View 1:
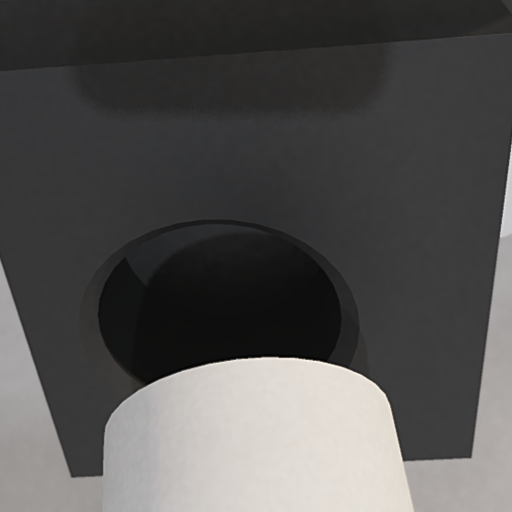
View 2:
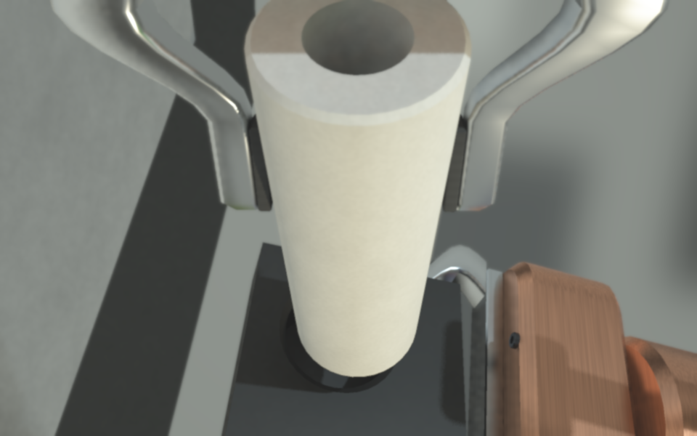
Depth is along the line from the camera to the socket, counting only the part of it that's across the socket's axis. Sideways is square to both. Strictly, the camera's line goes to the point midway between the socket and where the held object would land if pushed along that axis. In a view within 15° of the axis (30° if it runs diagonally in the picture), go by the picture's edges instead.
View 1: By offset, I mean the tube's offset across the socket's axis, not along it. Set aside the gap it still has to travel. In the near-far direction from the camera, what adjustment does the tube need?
Move it farther from the camera.

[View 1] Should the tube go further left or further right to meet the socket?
left

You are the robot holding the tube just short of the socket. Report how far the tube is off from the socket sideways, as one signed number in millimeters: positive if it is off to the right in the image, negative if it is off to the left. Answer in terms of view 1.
+3.7 mm

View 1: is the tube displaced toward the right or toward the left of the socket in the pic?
toward the right

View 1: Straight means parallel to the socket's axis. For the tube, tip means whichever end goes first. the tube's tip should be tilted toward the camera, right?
no

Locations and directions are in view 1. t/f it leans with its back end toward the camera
false

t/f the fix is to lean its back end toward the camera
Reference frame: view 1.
true

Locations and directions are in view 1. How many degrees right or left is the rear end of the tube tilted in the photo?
6° right.

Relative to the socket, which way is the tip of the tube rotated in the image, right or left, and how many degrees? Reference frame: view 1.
Left, 6 degrees
